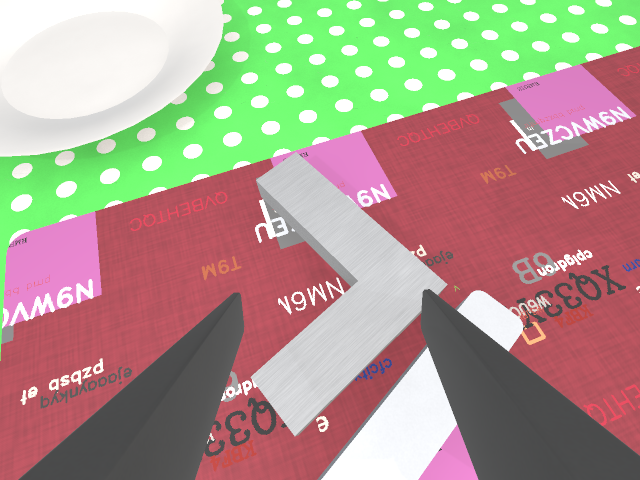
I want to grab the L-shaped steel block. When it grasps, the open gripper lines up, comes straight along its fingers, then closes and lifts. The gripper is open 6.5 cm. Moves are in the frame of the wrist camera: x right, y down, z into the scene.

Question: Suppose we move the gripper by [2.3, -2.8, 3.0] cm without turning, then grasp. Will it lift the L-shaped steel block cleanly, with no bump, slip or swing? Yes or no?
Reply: No

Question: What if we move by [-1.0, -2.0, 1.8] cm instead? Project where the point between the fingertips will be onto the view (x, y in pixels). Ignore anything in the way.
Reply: [305, 253]
